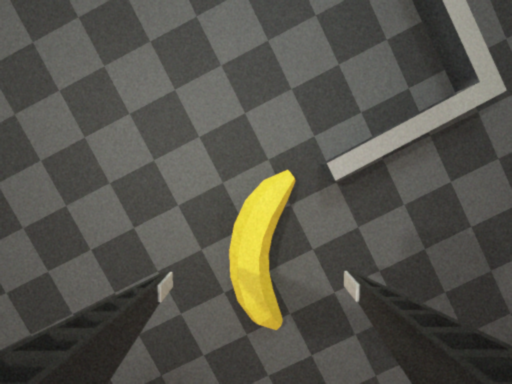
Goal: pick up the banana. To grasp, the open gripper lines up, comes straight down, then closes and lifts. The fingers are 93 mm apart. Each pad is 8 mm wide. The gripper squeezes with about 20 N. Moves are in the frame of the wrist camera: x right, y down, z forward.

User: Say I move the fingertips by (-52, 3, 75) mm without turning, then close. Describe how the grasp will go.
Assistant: A finger hits the banana on the way in.

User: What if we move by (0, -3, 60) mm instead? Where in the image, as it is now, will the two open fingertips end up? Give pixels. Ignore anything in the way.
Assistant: (198, 247) and (316, 247)

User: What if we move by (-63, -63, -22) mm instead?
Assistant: (18, 158) and (222, 156)

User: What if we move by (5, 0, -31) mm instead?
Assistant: (159, 306) and (384, 305)

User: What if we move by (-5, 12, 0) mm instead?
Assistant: (163, 302) and (334, 301)

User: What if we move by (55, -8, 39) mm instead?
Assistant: (270, 248) and (402, 247)

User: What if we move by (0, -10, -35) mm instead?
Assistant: (143, 285) and (375, 284)

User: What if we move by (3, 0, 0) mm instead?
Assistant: (178, 279) and (349, 278)

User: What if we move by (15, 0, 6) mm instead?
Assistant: (202, 275) and (366, 274)
